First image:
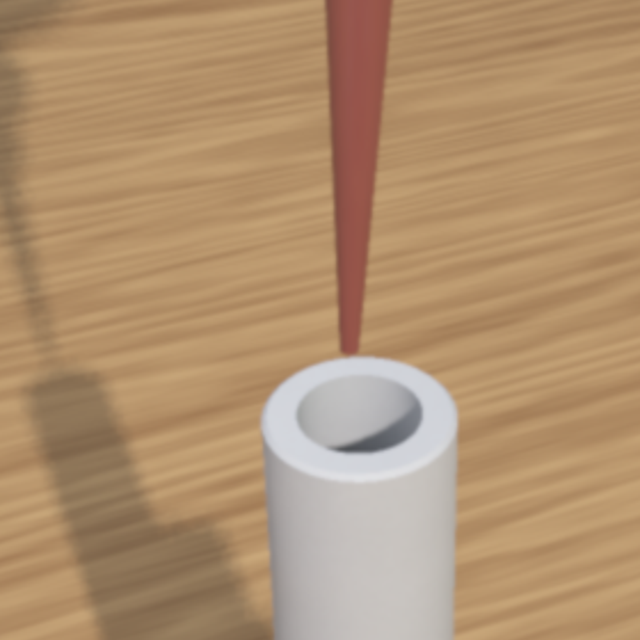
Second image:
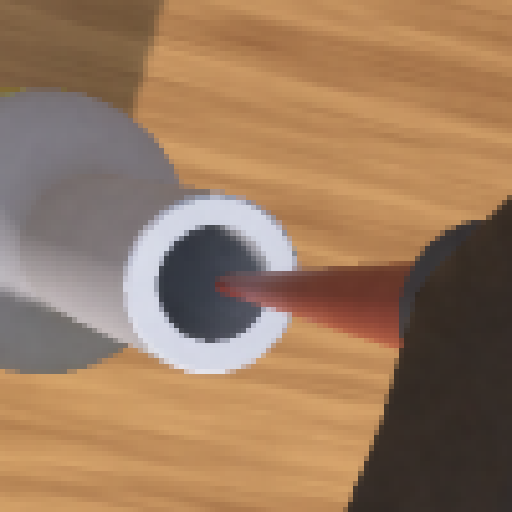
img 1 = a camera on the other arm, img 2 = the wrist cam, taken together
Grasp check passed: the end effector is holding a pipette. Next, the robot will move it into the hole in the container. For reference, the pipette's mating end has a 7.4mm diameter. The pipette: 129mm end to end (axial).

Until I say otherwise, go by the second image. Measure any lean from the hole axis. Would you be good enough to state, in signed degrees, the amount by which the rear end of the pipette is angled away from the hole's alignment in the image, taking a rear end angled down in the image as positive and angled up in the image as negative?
-2°
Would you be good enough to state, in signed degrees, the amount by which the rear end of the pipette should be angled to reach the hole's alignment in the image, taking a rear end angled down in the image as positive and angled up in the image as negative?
+2°
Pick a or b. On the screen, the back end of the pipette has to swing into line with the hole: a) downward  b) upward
a
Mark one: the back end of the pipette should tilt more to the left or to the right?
left
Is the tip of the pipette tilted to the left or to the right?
The tip is tilted to the left.
